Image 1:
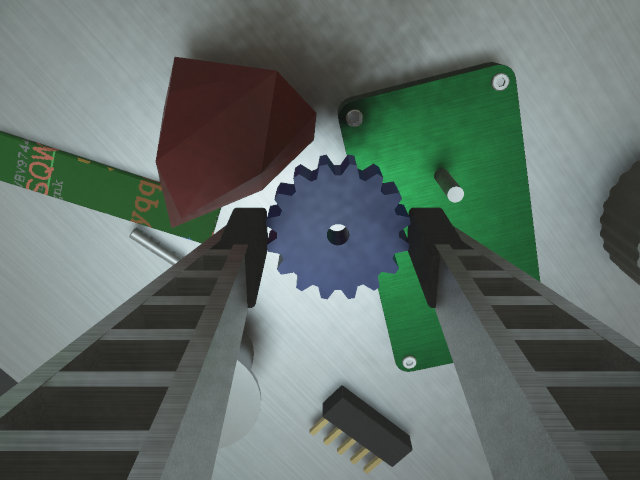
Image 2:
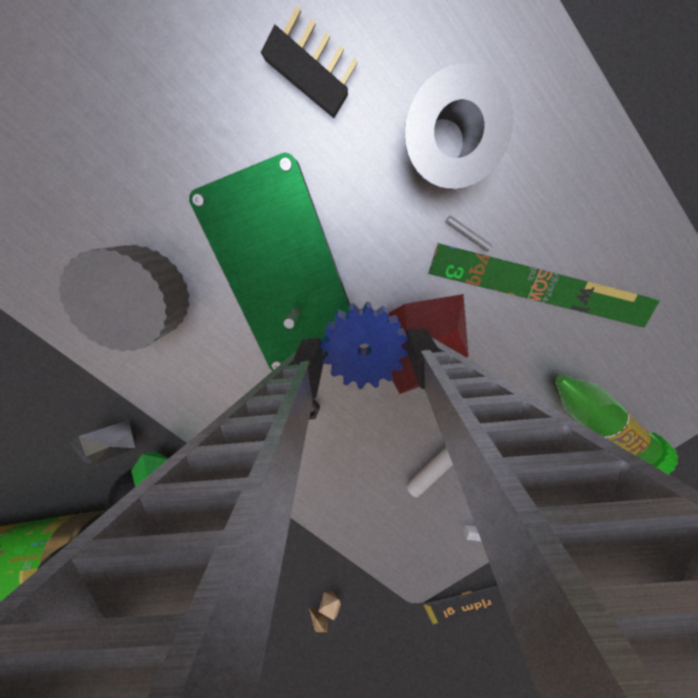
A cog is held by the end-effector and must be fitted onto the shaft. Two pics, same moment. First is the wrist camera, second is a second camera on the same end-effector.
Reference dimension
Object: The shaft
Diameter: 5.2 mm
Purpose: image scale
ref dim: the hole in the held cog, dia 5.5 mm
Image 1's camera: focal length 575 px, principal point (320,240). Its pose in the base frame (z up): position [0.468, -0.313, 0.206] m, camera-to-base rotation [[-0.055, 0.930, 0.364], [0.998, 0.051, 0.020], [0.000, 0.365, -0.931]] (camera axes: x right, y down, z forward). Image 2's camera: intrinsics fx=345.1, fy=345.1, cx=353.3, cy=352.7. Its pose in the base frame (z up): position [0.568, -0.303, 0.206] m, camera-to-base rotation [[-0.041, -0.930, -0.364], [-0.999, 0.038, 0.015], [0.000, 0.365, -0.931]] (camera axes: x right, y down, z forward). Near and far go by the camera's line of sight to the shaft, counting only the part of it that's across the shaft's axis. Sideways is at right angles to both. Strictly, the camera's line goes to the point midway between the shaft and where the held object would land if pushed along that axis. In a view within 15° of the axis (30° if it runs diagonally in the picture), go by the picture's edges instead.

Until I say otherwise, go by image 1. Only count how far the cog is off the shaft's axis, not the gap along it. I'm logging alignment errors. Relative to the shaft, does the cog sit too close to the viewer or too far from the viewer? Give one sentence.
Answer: It sits too close to the viewer.
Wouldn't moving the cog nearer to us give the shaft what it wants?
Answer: No
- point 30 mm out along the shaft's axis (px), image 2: (277,342)
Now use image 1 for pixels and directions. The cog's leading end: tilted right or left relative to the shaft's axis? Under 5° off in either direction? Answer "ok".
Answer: ok
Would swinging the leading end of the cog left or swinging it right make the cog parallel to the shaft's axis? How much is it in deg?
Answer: 0°
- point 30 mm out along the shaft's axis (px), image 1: (480,227)
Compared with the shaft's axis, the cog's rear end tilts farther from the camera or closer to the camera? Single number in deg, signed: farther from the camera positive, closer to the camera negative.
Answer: 0
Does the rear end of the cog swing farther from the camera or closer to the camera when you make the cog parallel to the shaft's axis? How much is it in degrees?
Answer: 0°
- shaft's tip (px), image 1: (455,194)
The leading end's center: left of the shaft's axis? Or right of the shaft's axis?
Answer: left
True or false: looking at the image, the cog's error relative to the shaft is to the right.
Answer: False
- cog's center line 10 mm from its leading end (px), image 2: (364,350)
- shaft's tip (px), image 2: (288,323)
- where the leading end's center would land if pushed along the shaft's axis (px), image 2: (362,321)
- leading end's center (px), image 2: (364,341)
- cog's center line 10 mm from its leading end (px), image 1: (338,234)
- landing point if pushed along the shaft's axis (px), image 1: (334,186)
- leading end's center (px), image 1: (336,221)
